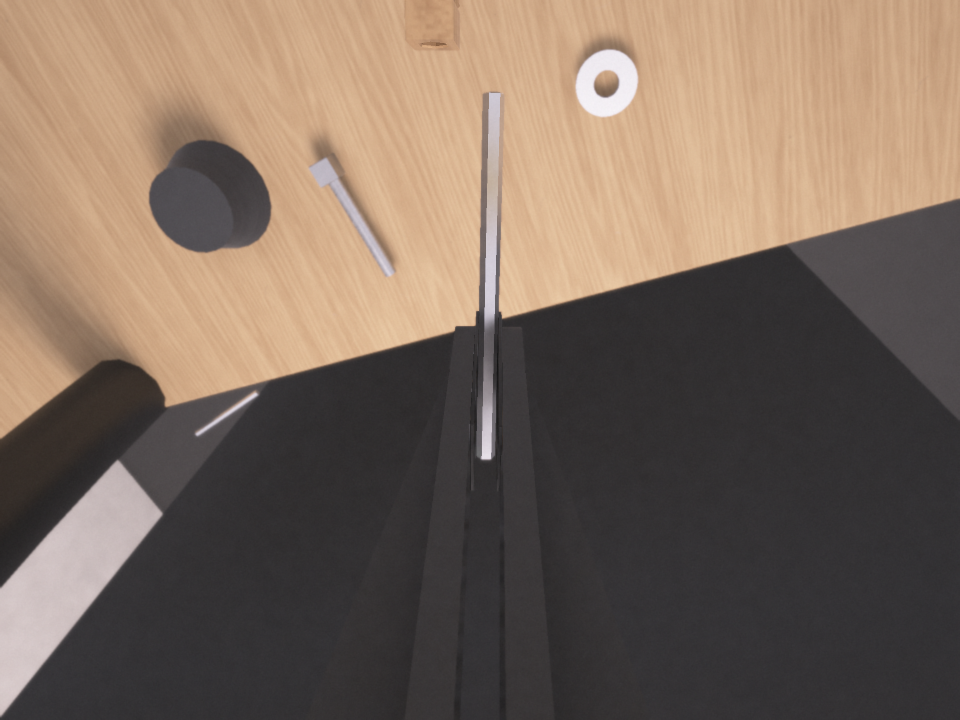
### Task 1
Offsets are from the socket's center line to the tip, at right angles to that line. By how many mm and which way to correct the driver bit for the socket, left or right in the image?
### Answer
11 mm left
